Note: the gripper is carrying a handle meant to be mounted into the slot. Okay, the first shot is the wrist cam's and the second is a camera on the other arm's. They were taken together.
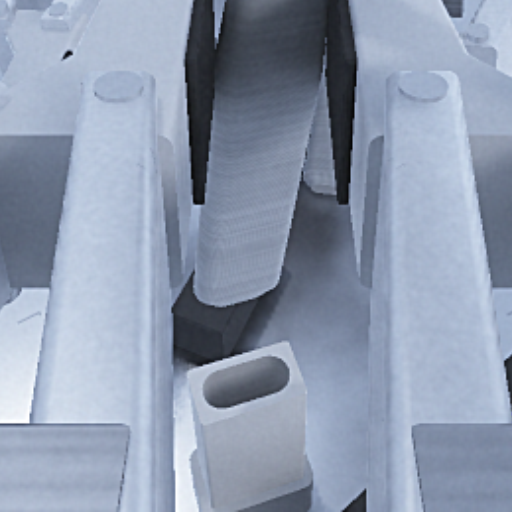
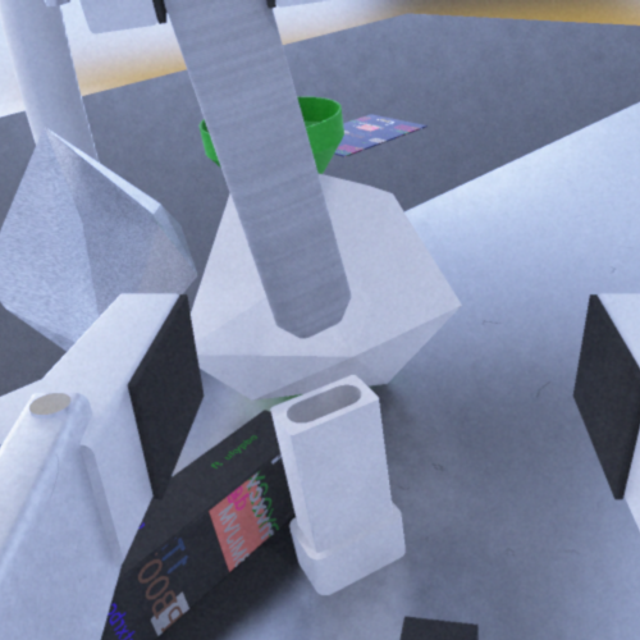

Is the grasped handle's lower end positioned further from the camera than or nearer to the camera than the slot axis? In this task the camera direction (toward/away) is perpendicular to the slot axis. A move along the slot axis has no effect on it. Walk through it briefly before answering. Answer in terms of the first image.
The first image: lower end at (235, 293), slot at (246, 381)
The second image: lower end at (319, 327), slot at (324, 403)
Let g be the gap along the axis, d the offset away from the first image's camera, and s the offset to the right in the first image
s ≈ -1.1 mm
In the first image it looks 15.2 mm out along the axis: 0.49 g + 0.87 d + 0.01 s = 15.2
In the second image it looks 14.7 mm out along the axis: 0.81 g - 0.59 d - 0.06 s = 14.7
Solving: g = 21.8 mm, d = 5.2 mm
So: Further
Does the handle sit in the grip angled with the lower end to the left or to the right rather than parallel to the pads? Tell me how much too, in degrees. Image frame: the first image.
Left, 6°
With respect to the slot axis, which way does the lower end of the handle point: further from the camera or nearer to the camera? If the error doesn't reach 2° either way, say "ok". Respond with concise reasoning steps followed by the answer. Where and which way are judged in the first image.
If it were straight, the handle would be seen about 35° from end-on
It's seen about 31° from end-on
Its back end leans 35 - 31 = 4° nearer to the camera, so its lower end points further from the camera
So: Further
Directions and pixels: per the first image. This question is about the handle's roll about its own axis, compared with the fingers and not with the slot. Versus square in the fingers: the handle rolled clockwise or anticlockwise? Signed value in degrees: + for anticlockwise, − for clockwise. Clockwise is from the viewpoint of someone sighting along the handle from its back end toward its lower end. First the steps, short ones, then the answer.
Across its lower end, its midline runs from (210, 299) to (259, 286)
Square in the fingers, that would run from (209, 291) to (261, 294)
So it's rolled about 20° anticlockwise
So: 20
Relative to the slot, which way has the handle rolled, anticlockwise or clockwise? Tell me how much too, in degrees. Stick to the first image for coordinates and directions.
Anticlockwise, 2°
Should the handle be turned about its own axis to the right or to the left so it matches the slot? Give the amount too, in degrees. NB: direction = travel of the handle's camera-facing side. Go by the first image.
Left, 2°
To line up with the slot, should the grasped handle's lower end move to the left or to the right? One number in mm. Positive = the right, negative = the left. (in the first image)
1.1
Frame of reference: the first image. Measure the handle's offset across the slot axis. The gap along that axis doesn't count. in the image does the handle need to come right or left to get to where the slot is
right
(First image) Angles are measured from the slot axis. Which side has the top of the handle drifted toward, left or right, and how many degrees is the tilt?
Right, 6°
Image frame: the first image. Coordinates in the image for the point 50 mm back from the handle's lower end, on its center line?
(262, 109)
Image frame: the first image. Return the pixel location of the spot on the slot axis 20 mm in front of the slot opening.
(243, 323)
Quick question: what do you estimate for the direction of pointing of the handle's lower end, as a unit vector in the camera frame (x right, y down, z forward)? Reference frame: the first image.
[-0.10, 0.71, 0.69]
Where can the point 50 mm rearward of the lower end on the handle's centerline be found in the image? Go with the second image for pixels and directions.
(234, 52)
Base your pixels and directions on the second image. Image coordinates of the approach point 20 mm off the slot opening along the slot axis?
(310, 324)
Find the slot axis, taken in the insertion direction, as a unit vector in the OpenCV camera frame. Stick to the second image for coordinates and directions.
[0.09, 0.82, 0.57]
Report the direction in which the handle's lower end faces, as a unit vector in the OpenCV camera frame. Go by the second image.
[0.22, 0.82, 0.52]
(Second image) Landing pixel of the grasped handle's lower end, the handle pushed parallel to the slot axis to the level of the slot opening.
(335, 415)
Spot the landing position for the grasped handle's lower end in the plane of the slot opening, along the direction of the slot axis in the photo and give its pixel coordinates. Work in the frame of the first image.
(239, 357)
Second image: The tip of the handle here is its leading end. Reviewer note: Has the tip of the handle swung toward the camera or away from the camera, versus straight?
The tip has swung 4° toward the camera.
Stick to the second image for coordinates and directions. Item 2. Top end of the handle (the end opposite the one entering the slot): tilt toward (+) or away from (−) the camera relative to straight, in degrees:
-4°
